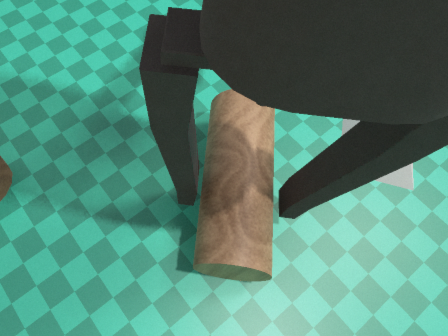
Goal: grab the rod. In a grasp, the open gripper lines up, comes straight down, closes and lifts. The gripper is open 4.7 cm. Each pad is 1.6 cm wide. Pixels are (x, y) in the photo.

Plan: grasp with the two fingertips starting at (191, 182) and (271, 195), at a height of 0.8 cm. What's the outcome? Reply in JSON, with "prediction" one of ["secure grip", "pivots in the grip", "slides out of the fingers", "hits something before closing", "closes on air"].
{"prediction": "secure grip"}
